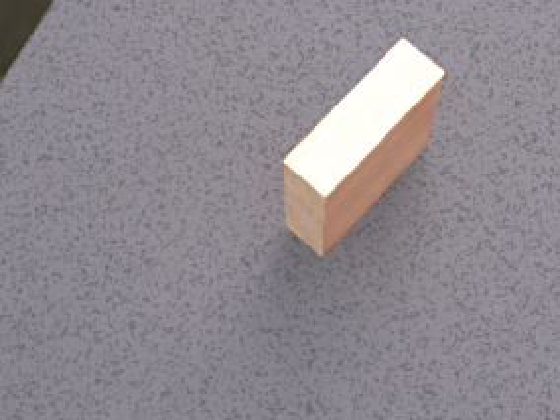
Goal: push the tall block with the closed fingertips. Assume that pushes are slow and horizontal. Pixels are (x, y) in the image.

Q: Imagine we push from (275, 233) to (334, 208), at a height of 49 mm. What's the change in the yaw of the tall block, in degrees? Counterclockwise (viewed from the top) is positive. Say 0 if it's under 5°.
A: 16

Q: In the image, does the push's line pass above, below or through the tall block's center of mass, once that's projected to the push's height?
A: Below it

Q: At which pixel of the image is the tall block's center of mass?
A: (360, 153)

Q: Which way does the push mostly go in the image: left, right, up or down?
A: right
